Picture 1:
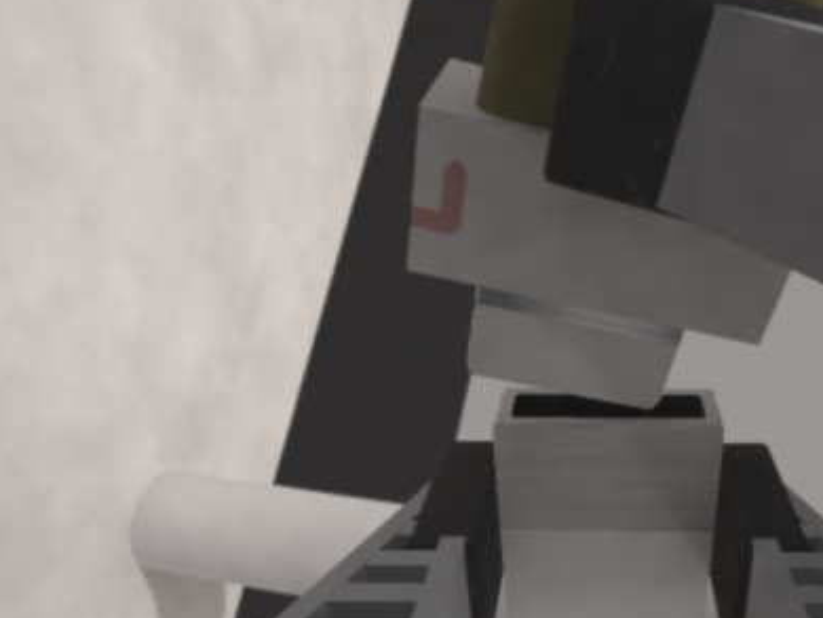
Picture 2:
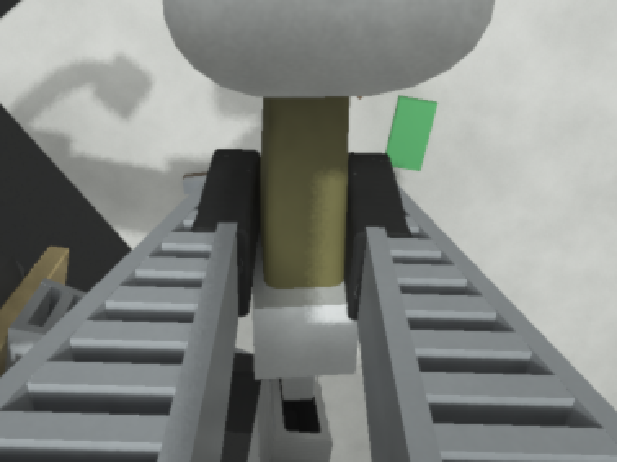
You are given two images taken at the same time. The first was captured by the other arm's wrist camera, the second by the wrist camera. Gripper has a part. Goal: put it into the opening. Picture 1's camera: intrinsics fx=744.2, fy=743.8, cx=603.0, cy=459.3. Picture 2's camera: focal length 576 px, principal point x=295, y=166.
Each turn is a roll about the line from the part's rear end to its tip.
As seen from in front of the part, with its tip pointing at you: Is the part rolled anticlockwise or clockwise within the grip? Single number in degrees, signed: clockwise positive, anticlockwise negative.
6
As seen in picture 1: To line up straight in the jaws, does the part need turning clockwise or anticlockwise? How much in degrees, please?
clockwise, 6°
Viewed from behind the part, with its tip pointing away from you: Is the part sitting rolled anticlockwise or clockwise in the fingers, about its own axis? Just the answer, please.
anticlockwise
